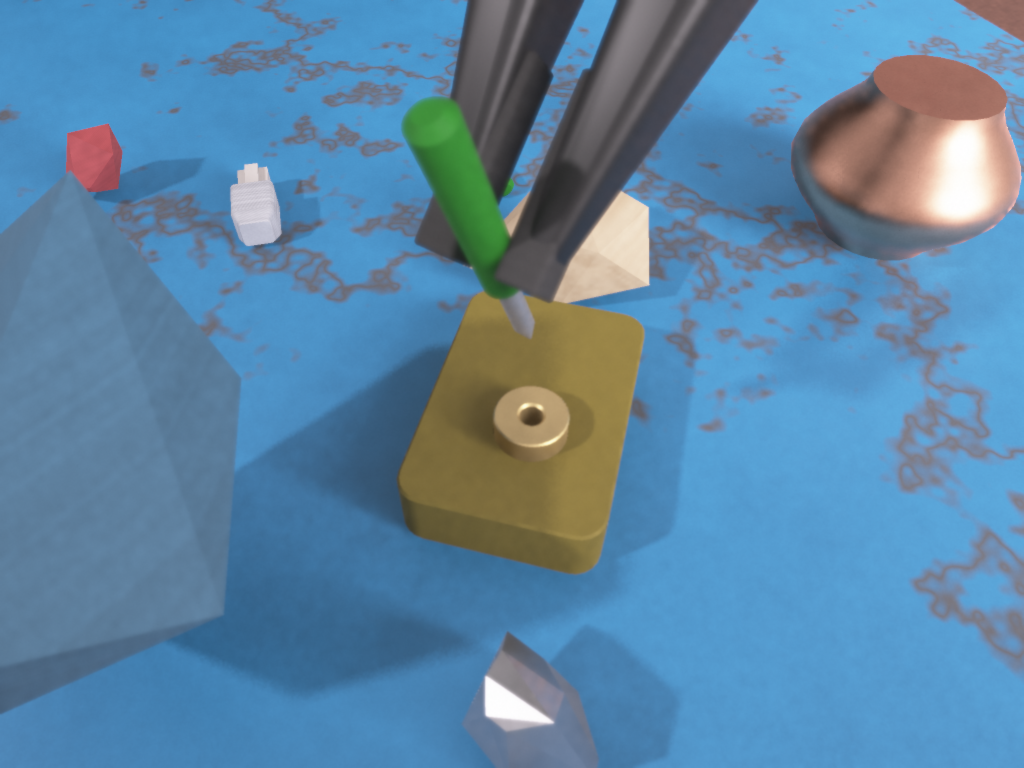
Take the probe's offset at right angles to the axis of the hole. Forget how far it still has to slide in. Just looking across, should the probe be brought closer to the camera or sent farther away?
farther away
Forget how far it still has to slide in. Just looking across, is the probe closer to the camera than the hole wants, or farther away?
closer
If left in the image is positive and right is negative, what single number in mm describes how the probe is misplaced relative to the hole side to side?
+1.4 mm
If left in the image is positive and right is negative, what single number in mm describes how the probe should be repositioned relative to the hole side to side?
-1.4 mm
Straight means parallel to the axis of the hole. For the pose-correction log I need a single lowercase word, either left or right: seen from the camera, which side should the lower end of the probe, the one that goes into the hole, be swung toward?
left
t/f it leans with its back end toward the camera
true
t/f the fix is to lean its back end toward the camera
false
